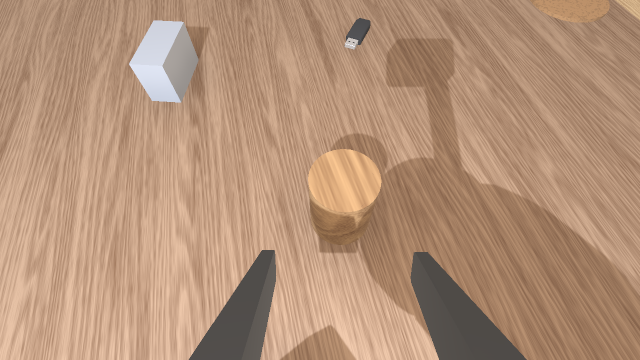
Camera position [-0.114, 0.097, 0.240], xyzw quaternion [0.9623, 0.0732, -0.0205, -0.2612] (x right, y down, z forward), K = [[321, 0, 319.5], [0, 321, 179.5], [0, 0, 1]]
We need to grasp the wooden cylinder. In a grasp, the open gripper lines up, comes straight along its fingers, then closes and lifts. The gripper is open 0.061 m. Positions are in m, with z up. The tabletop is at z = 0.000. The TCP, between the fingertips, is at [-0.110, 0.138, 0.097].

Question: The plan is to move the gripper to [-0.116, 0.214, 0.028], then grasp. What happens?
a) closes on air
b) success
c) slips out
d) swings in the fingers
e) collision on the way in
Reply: b
